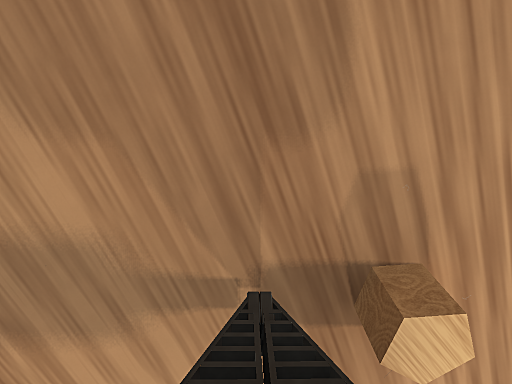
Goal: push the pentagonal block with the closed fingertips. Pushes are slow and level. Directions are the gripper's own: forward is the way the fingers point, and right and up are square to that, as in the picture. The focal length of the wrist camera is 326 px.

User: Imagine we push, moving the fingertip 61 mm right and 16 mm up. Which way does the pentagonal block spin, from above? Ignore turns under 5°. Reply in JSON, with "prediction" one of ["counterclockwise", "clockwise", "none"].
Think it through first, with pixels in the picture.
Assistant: The push goes from (258, 306) to (389, 279).
In the picture, it goes mostly right.
The center of mass is at (409, 318). Projected to the push's height, it's at (401, 305).
The push's line passes above the center of mass.
Pushing right, above the center of mass, turns it clockwise.
Answer: {"prediction": "clockwise"}
